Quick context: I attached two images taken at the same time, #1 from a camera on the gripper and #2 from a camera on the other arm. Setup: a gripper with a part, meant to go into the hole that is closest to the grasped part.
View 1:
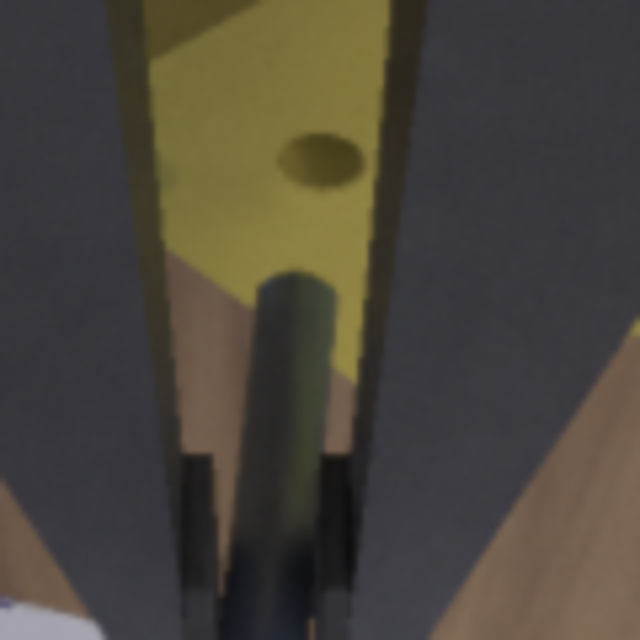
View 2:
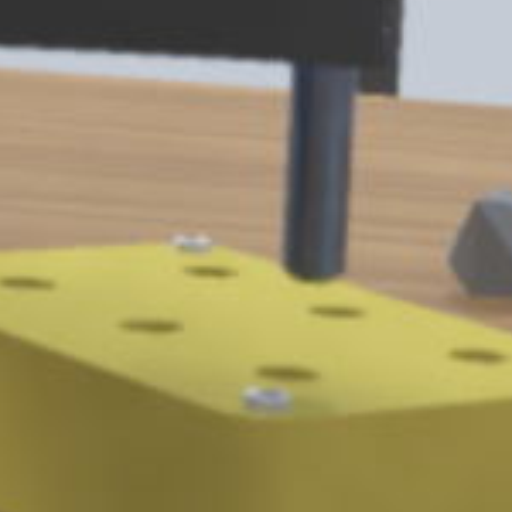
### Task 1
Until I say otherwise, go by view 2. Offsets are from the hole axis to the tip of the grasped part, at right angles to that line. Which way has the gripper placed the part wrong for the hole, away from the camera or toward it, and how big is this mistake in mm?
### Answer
Toward the camera, 1 mm.
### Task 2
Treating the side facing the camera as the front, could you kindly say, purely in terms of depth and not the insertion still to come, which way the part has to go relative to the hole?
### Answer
Toward the back
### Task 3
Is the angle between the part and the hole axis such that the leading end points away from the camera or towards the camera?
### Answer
away
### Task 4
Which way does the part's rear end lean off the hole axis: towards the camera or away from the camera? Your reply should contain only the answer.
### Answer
towards
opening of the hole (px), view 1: [320, 164]
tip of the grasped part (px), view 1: [298, 286]
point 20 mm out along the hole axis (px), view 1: [312, 374]
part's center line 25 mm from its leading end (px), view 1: [270, 562]
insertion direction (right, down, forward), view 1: [0.04, -0.94, 0.35]
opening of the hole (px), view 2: [287, 372]
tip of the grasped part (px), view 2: [312, 278]
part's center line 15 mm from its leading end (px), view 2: [320, 137]
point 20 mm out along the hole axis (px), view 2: [297, 185]
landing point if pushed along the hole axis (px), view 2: [307, 376]
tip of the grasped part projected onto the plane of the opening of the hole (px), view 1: [302, 180]
